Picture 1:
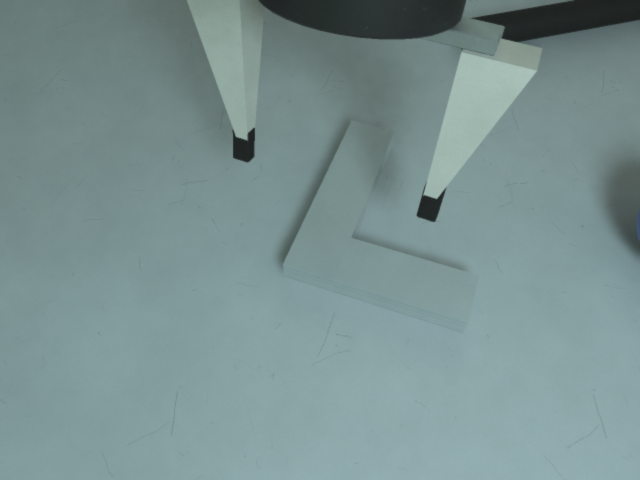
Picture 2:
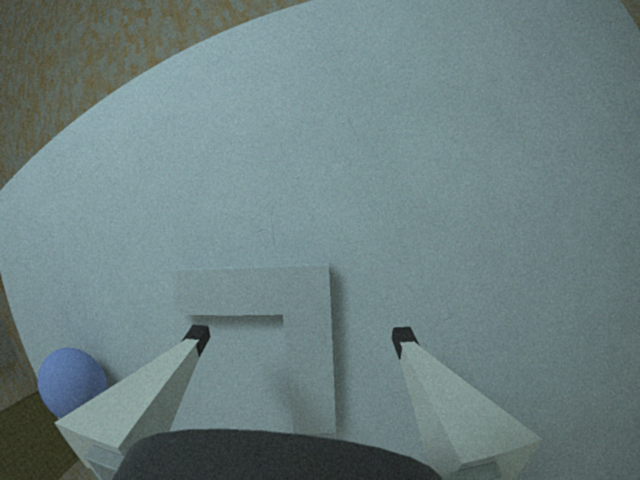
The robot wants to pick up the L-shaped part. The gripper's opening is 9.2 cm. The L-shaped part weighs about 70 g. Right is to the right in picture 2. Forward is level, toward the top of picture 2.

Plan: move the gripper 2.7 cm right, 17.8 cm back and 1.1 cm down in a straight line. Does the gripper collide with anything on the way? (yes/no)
no
